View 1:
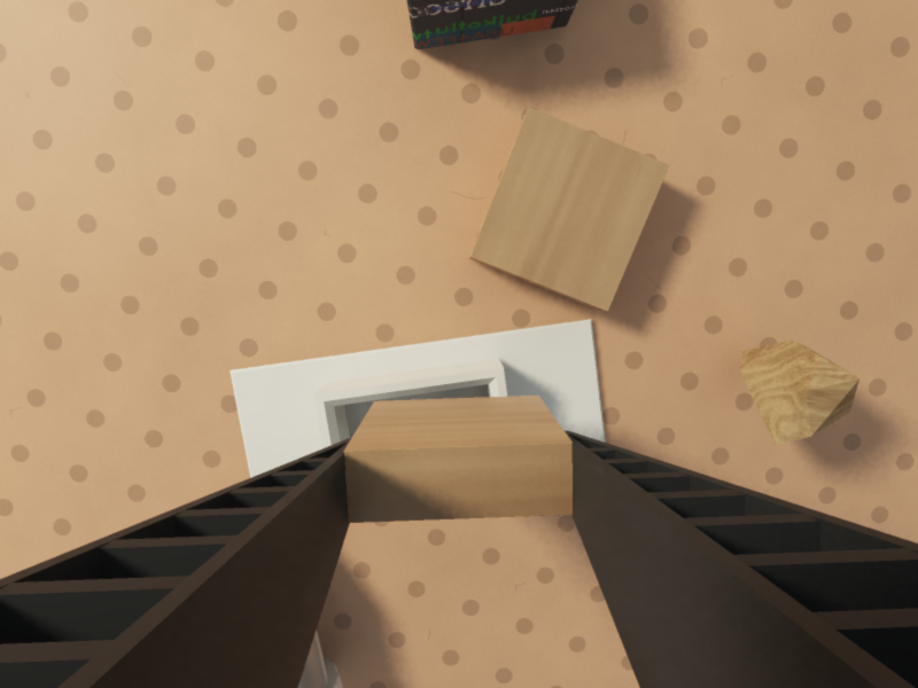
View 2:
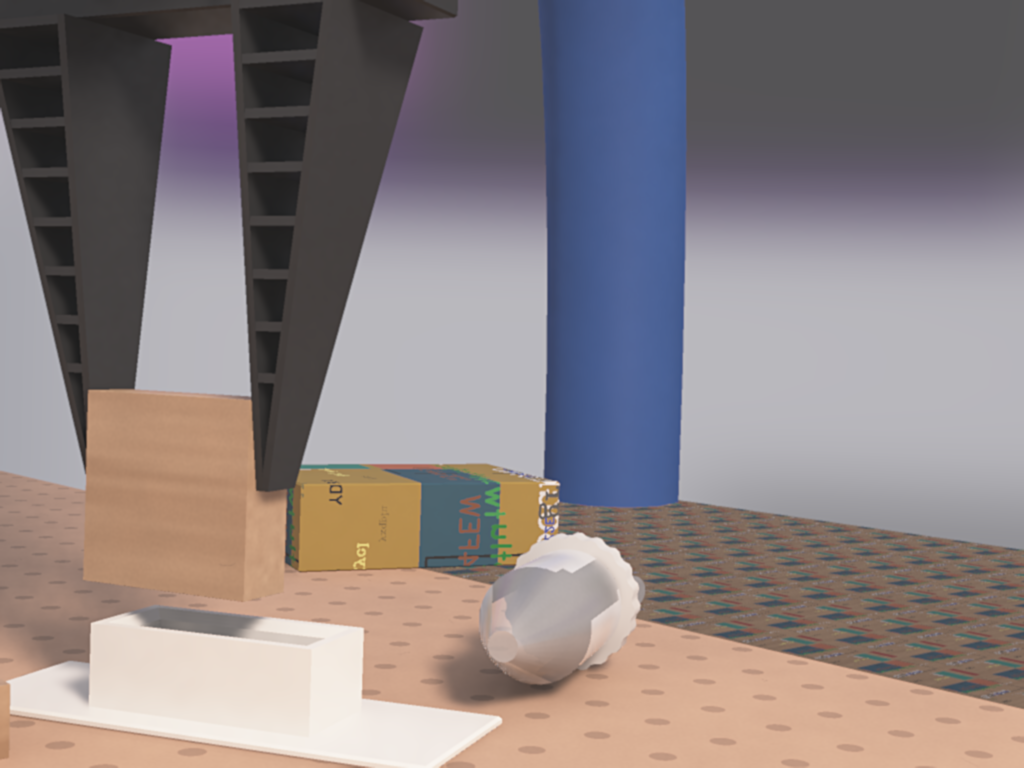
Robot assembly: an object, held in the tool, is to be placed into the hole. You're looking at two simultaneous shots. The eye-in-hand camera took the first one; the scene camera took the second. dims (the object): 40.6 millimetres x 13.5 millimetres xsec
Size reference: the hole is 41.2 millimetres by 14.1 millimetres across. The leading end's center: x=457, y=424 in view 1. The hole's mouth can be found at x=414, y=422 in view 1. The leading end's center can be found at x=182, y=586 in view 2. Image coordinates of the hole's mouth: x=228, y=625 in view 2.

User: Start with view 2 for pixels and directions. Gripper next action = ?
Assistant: Roll the object 6° counterclockwise, as seen from its rear end. Shift the object 9.4 mm right and 6.0 mm towards the camera. Then guide it straight in.
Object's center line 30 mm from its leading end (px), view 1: x=458, y=465
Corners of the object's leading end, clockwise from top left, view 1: x=374, y=401, x=538, y=395, x=539, y=447, x=377, y=453
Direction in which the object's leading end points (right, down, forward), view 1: [-0.01, -0.12, 0.99]
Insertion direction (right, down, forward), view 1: [-0.01, -0.12, 0.99]
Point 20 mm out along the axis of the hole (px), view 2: x=231, y=527
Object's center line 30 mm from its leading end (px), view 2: x=186, y=440
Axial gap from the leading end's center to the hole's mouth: 7.0 mm
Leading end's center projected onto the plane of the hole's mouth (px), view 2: x=181, y=620
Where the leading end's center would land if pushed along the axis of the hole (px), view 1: x=457, y=417
